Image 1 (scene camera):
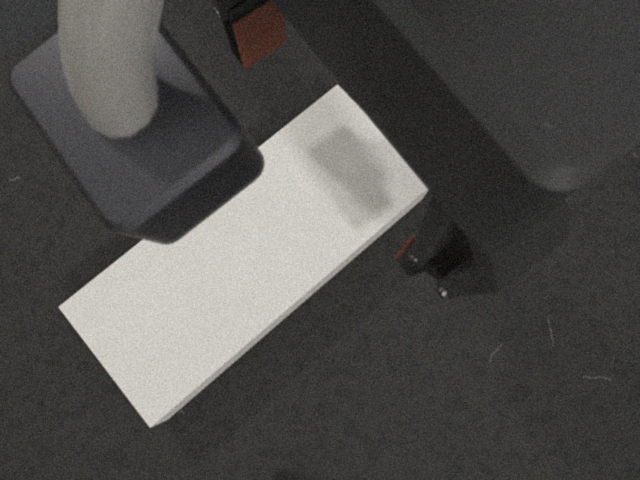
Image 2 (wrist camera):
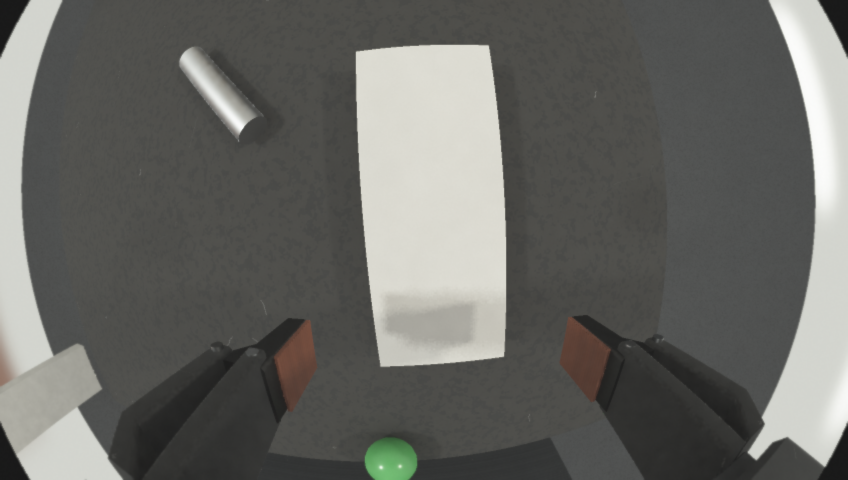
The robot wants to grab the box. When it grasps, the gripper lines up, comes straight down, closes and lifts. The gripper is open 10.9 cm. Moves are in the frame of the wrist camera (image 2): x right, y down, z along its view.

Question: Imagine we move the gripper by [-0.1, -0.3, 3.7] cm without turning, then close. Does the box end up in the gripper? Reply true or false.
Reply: false

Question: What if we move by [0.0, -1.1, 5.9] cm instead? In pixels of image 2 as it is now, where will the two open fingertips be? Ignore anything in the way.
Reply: [347, 294] and [522, 294]

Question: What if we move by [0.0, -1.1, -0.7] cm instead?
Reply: [305, 324] and [573, 321]
